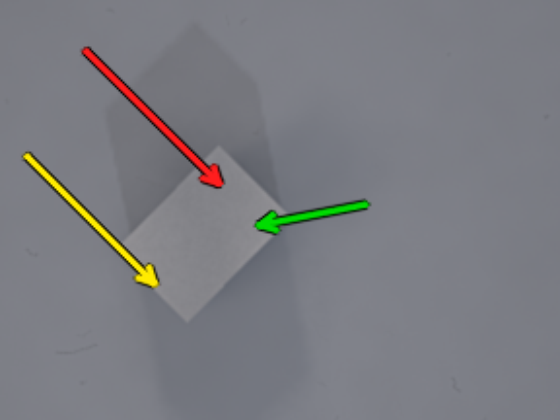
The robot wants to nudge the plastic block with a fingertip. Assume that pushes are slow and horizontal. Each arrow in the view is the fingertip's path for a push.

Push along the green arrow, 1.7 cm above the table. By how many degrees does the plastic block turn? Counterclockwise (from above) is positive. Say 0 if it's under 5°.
0
